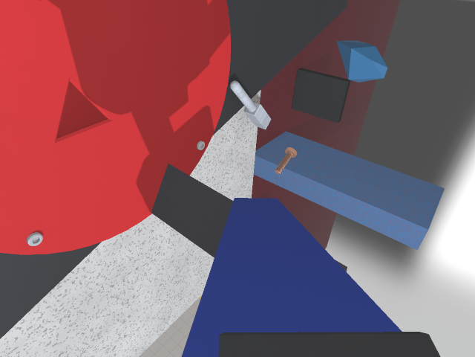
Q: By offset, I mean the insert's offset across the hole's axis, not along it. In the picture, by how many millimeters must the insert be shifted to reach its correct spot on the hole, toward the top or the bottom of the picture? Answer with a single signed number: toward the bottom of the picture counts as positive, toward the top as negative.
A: -8.8 mm

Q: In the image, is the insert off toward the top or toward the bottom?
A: Bottom

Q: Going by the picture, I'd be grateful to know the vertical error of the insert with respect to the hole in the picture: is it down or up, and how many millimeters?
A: Down, 8.8 mm

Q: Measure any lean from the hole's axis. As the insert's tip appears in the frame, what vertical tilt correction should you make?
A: Tip tilted down

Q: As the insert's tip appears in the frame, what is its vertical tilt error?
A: Tip tilted up

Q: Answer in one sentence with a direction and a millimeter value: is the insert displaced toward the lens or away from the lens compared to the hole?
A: It is displaced 23.9 mm away from the lens.
